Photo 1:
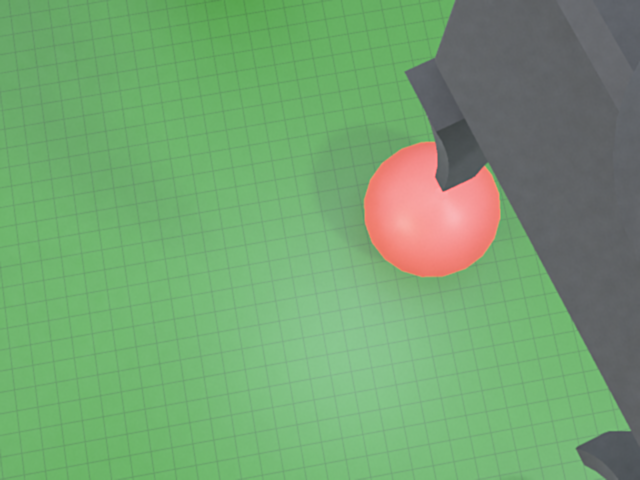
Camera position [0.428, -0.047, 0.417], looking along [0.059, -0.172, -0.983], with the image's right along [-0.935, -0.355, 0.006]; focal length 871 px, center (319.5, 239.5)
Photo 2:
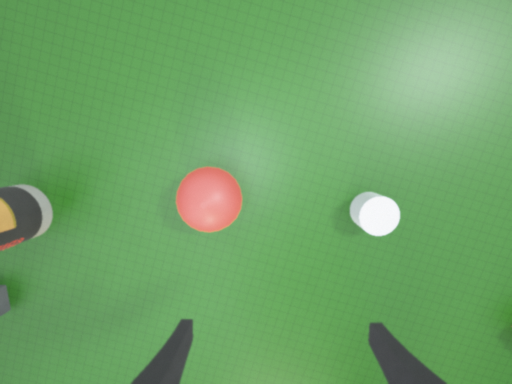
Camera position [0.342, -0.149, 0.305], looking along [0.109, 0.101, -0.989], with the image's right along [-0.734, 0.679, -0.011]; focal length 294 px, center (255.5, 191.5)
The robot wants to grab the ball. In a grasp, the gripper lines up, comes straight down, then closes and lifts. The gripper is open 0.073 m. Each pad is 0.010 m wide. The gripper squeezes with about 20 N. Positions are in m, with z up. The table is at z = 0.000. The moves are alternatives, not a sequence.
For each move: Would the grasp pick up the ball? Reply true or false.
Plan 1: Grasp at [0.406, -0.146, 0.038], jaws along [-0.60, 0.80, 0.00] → true
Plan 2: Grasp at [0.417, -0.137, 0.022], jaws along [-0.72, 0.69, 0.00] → true
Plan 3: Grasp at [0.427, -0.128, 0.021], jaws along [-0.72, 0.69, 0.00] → false
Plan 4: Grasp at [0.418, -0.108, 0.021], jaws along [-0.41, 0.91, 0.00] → false
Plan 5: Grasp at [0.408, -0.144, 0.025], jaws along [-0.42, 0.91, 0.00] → true
